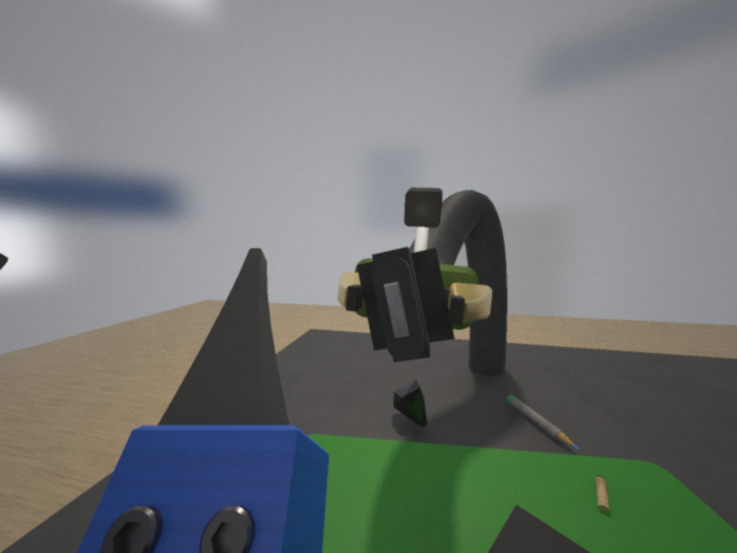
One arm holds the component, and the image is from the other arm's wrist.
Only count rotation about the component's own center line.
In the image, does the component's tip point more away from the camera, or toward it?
Toward
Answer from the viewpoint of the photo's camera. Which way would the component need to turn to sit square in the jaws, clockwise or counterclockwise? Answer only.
Clockwise
